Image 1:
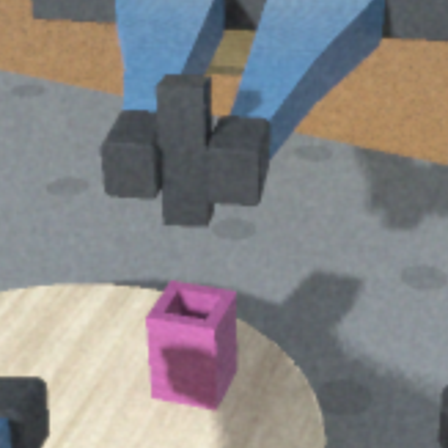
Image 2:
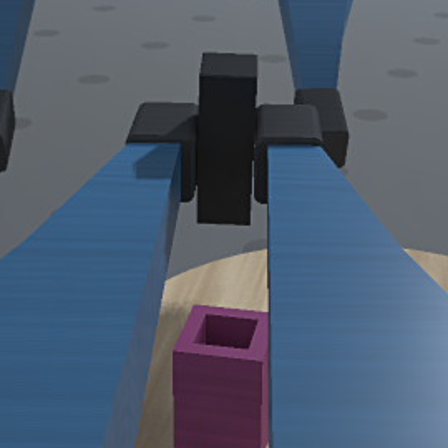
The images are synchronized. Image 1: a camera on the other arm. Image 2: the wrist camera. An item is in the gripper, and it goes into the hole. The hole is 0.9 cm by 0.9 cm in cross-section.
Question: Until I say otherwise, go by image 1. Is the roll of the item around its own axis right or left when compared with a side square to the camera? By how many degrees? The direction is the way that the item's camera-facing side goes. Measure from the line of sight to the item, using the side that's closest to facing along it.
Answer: Hard to tell from this view: somewhere between 31° left and 2° left. I'd look again from closer, or from another side.

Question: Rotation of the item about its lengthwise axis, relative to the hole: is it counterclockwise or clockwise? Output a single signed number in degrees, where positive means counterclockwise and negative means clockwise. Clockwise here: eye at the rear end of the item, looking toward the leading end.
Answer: 10

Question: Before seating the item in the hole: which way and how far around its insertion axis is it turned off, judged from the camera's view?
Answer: counterclockwise 10°

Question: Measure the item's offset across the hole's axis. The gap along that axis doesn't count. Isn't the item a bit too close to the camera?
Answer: Yes

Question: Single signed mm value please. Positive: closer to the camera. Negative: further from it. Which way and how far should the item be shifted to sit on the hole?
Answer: -2.2

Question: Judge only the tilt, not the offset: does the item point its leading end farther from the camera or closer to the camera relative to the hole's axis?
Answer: Closer

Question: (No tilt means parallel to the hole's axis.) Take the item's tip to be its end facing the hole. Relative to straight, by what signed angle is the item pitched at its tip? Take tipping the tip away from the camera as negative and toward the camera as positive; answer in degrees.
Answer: +8°
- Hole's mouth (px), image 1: (192,304)
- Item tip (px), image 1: (189,218)
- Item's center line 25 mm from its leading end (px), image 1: (183,81)
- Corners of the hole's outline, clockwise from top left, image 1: (178,289), (220,296), (206,319), (163,312)
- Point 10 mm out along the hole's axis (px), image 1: (190,260)
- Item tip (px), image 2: (224,210)
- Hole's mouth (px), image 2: (226,331)
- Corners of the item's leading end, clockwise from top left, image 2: (199,195), (251,198), (250,226), (196,224)
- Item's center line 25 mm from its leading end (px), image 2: (229,65)
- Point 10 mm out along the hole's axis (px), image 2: (226,276)
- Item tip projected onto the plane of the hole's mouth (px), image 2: (223,324)
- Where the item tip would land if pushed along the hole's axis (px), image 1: (193,310)

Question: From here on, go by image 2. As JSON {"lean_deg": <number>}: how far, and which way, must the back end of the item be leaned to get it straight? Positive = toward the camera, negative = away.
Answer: {"lean_deg": -8}

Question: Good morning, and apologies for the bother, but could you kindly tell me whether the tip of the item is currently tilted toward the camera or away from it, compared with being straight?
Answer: Away
